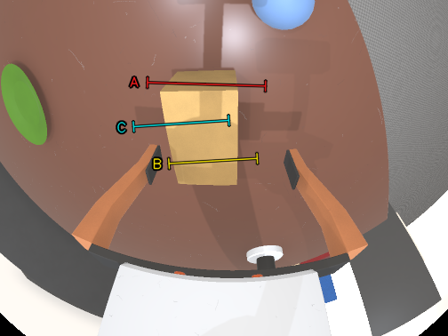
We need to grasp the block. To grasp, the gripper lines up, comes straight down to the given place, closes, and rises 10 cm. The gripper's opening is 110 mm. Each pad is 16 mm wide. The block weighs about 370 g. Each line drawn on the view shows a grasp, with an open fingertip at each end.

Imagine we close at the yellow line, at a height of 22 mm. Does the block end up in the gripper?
Yes
